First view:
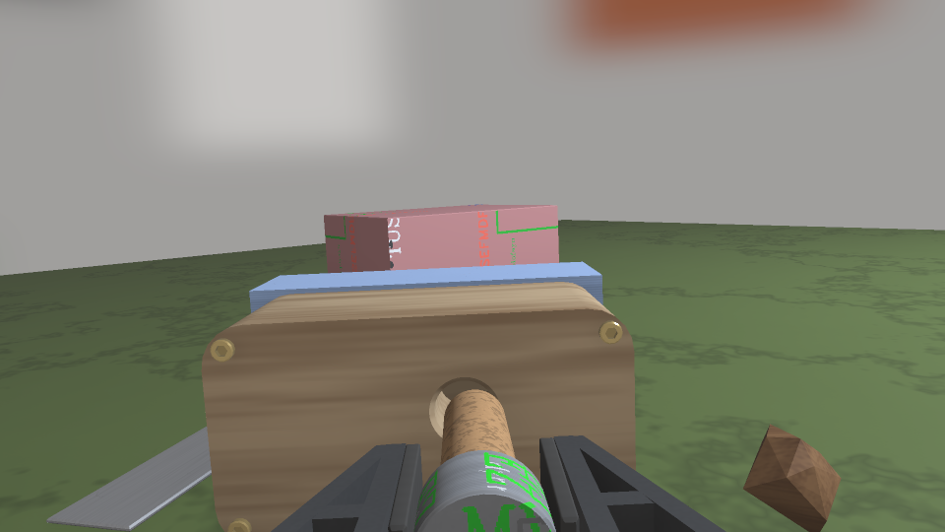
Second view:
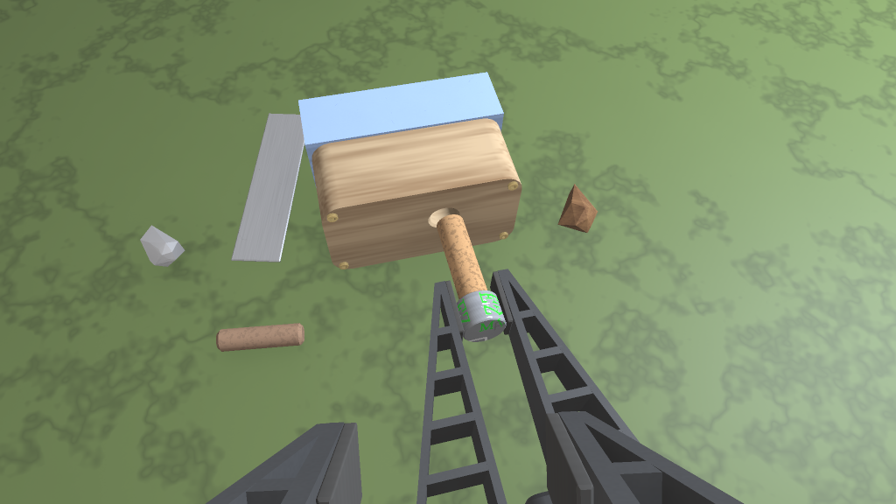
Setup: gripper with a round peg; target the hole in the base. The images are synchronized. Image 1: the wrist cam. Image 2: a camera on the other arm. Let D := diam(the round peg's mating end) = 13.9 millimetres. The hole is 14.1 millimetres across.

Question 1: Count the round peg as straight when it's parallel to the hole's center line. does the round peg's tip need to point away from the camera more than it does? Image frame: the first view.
no

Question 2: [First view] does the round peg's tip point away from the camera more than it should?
yes

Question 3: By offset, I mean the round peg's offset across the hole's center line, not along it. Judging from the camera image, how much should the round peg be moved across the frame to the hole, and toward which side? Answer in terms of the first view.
2.2 mm toward the left

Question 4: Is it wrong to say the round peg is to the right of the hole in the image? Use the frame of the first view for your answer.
No

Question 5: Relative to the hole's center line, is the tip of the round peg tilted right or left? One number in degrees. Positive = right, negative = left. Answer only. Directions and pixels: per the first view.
-1

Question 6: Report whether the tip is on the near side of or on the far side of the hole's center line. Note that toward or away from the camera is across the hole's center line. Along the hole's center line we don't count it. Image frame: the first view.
Far side

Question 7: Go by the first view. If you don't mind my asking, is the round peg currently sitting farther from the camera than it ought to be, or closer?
farther
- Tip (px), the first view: [474, 419]
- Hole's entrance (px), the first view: [464, 411]
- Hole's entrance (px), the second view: [444, 217]
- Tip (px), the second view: [449, 223]
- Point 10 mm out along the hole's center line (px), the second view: [448, 233]
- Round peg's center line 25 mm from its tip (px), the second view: [462, 263]
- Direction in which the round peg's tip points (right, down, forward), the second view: [-0.24, -0.79, 0.56]
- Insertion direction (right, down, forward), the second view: [-0.23, -0.83, 0.51]
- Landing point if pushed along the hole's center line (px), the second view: [448, 218]
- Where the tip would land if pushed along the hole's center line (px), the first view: [474, 414]
